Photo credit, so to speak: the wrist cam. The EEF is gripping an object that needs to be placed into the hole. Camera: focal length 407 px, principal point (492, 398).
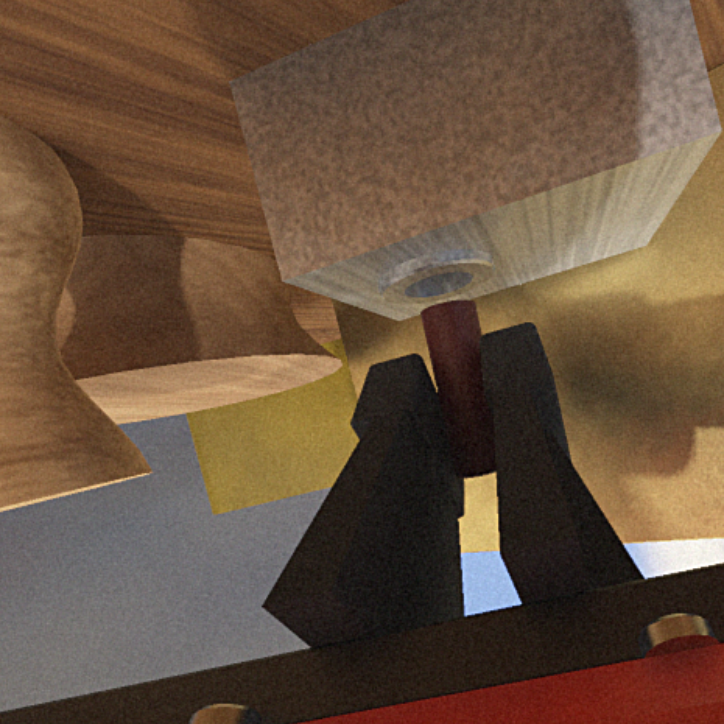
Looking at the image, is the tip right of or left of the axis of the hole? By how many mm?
Right, 0.5 mm

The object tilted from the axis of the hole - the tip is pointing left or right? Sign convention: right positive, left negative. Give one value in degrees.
2

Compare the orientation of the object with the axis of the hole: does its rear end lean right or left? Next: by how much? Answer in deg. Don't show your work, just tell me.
Left, 2°

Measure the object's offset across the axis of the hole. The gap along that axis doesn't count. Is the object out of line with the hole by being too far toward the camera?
No

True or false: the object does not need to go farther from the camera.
True

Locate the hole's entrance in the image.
(439, 285)

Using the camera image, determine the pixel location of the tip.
(448, 308)

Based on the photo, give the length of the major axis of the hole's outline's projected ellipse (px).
70 px

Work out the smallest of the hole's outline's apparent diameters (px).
20 px

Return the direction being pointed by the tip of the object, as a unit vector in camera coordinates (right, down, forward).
[-0.21, -0.98, 0.00]

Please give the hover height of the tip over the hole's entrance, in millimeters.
3.0 mm

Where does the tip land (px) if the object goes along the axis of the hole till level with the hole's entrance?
(443, 292)

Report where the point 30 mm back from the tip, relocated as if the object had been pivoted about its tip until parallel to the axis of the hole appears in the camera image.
(489, 466)

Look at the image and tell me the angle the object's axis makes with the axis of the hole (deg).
2°
